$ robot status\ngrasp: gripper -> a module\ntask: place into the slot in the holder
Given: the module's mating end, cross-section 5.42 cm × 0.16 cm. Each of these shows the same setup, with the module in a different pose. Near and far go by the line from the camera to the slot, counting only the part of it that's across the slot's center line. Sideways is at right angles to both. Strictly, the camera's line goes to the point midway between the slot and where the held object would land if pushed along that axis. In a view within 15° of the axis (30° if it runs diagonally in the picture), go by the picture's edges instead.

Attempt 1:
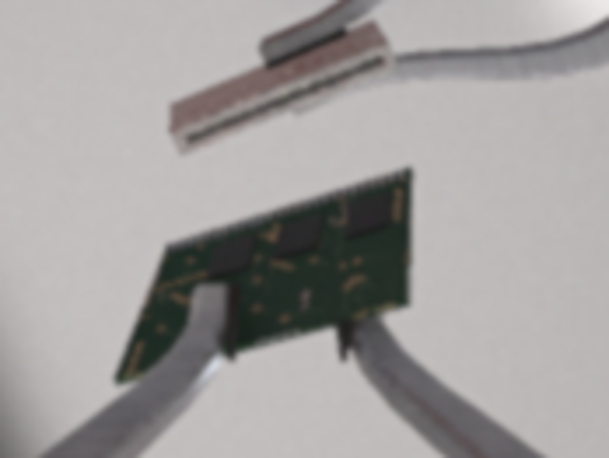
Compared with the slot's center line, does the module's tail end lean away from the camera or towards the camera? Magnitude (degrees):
2 degrees away
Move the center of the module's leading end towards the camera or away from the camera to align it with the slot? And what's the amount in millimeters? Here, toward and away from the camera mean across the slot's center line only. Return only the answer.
1 mm towards
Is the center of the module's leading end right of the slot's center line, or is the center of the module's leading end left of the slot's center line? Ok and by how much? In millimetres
5 mm left
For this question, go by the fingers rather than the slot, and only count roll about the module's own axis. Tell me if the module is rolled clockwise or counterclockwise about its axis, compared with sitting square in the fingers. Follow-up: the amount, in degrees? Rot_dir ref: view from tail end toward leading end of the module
23 degrees counterclockwise
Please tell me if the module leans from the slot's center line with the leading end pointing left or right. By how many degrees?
12 degrees right
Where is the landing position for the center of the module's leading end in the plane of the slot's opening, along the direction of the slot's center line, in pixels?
x=265, y=107

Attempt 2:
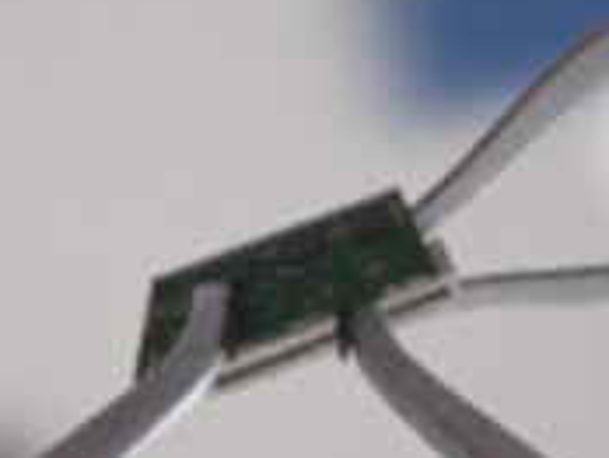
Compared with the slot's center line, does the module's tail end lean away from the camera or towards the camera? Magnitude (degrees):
2 degrees away
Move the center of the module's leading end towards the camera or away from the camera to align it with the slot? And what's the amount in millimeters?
24 mm away
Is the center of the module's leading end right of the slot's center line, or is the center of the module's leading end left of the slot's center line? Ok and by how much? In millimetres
9 mm left
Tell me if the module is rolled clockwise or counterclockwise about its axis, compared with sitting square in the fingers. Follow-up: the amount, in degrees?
21 degrees counterclockwise
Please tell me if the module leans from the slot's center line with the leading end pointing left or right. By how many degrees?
1 degree left
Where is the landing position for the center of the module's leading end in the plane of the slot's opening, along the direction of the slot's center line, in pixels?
x=274, y=234

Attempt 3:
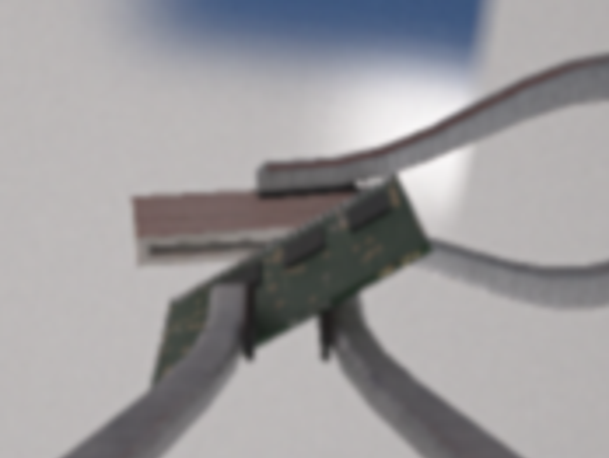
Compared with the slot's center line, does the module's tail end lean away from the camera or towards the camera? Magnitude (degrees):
9 degrees towards
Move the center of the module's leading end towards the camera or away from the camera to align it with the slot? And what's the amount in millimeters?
5 mm away
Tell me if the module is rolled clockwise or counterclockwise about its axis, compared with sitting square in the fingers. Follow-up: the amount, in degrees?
31 degrees counterclockwise
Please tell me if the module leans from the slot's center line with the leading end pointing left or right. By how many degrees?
6 degrees right
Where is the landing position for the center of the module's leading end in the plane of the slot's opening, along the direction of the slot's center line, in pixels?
x=276, y=222

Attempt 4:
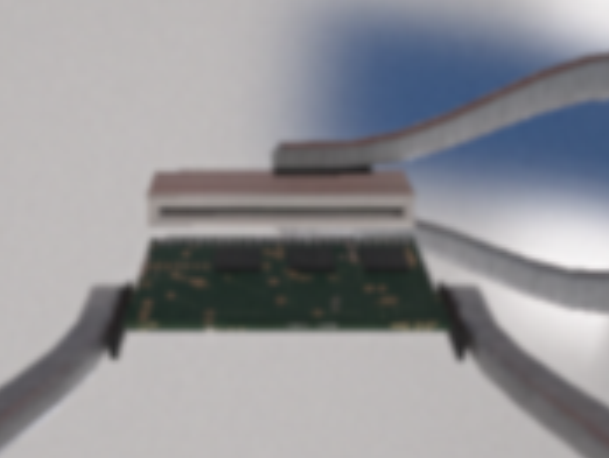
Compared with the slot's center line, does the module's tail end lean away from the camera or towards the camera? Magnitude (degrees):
0 degrees
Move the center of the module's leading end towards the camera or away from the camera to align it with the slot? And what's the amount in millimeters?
0 mm
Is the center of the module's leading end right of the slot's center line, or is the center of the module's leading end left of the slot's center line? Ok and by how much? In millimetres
0 mm
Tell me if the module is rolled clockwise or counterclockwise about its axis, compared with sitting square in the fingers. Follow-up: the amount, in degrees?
0 degrees
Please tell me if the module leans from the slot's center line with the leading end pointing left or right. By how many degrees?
0 degrees
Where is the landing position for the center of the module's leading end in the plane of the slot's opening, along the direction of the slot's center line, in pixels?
x=281, y=211

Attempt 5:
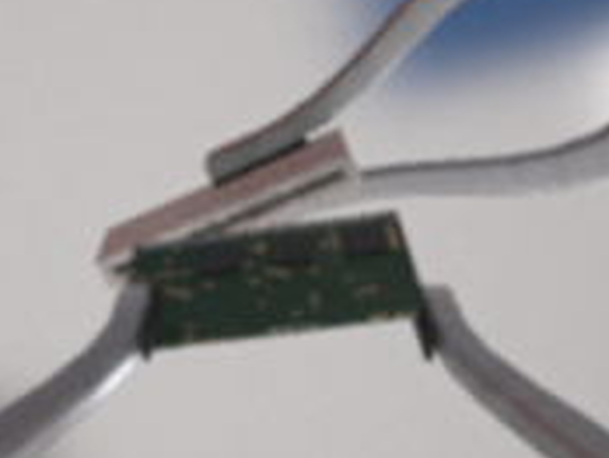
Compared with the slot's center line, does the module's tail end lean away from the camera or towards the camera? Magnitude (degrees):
2 degrees away
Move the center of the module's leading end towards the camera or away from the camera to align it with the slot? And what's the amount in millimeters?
3 mm away
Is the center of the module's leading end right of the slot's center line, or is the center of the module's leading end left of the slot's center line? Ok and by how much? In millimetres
8 mm right
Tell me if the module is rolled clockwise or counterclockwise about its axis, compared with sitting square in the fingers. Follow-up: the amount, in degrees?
8 degrees counterclockwise
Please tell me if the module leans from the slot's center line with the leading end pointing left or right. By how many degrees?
0 degrees
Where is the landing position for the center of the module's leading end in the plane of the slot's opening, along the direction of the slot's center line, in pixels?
x=264, y=211

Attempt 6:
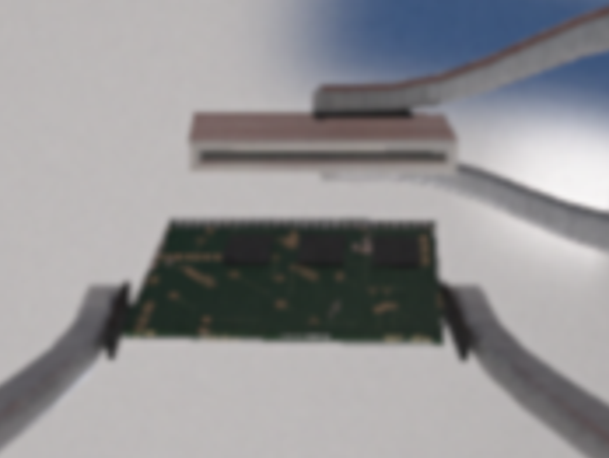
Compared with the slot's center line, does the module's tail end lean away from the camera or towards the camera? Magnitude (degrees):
2 degrees away
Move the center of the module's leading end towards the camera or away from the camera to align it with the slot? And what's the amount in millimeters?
5 mm towards
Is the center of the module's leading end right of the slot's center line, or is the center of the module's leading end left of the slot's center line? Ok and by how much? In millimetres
7 mm left
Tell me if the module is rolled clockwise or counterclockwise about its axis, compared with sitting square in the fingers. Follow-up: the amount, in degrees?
2 degrees counterclockwise
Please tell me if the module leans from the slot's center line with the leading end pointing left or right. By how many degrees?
6 degrees right
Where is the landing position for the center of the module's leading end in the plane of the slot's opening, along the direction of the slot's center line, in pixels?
x=298, y=182
